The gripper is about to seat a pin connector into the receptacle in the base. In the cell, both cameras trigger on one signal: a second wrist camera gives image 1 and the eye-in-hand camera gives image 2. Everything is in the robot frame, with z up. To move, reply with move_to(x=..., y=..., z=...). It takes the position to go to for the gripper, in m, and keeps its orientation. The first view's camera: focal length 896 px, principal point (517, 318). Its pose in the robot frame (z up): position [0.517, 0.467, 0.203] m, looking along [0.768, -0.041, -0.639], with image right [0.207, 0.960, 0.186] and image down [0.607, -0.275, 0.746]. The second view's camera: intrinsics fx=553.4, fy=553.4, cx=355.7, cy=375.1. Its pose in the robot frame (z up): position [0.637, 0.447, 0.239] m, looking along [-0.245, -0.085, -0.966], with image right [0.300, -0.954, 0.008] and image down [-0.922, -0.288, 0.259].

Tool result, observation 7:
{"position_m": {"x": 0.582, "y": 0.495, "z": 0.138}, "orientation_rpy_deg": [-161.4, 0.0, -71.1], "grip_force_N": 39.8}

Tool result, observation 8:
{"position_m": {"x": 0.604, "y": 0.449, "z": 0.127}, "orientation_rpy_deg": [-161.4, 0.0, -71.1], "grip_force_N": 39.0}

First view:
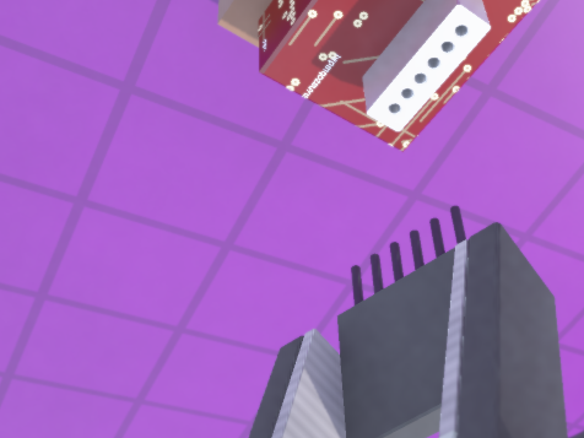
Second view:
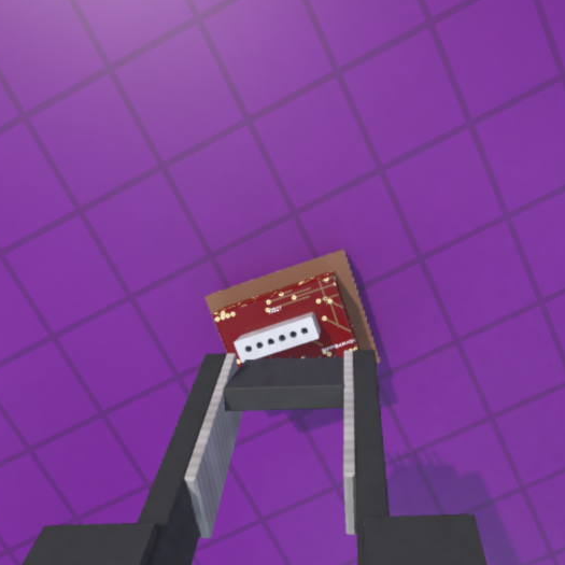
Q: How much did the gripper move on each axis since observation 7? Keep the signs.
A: {"x": 0.022, "y": -0.046, "z": -0.011}
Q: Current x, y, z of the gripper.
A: {"x": 0.604, "y": 0.449, "z": 0.127}
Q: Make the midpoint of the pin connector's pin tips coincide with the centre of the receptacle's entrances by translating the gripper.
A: move_to(x=0.599, y=0.458, z=0.096)
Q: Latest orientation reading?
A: [-161.4, 0.0, -71.1]
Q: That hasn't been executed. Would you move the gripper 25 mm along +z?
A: move_to(x=0.604, y=0.449, z=0.152)
